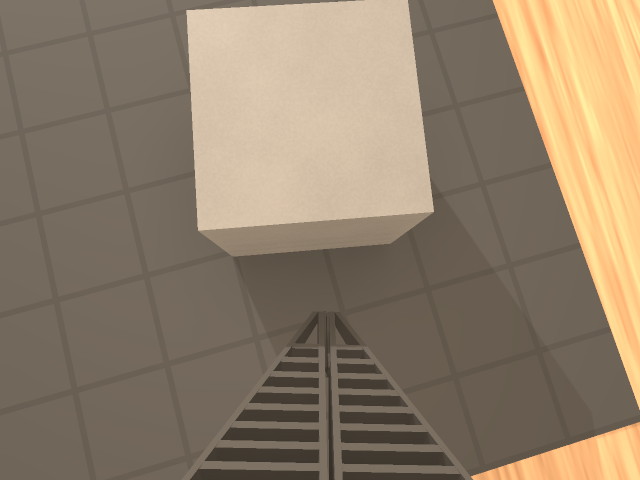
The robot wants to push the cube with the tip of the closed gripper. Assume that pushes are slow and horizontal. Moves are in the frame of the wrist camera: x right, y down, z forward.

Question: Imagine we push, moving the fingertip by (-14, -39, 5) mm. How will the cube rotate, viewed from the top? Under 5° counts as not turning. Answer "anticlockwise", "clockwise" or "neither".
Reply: clockwise
